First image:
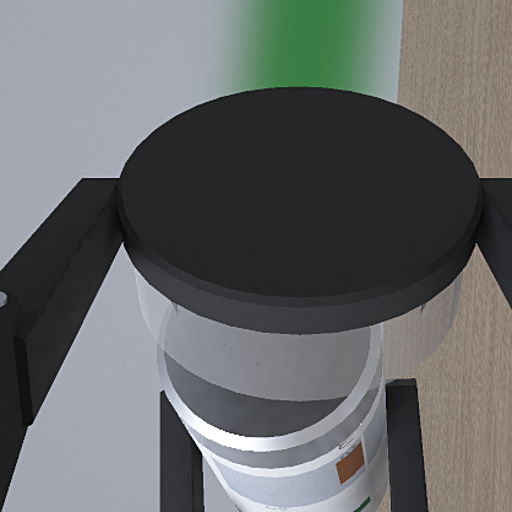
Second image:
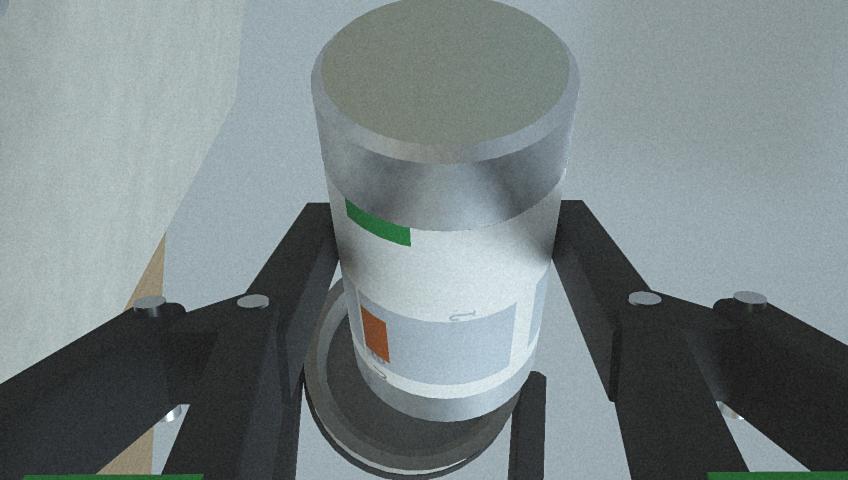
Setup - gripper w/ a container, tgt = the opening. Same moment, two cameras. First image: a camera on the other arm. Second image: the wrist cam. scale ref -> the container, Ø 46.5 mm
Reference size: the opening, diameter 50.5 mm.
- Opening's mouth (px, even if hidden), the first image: x=298, y=277
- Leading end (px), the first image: x=266, y=335
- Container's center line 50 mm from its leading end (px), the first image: x=293, y=419
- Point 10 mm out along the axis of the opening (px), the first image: x=298, y=314
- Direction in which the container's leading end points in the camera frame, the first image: [-0.11, -0.53, -0.84]
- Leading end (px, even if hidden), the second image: x=445, y=343
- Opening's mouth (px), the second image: x=415, y=355
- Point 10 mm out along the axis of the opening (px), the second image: x=418, y=347
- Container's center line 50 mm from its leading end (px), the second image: x=444, y=211
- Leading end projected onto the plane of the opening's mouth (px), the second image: x=438, y=356
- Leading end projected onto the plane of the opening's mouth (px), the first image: x=264, y=276
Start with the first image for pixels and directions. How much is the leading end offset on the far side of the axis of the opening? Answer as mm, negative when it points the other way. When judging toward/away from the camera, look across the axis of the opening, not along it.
0.2
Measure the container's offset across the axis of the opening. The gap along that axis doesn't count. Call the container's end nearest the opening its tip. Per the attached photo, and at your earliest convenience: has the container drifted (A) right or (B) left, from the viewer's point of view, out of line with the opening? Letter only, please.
B
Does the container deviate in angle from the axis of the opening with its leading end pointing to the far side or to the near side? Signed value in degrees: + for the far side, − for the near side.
-19.8
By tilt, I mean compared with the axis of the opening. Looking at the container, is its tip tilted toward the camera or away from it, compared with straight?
toward
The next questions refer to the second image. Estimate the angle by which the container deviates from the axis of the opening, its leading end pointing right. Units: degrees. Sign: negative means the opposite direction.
5.5
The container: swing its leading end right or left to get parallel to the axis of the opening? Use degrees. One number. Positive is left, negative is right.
5.5
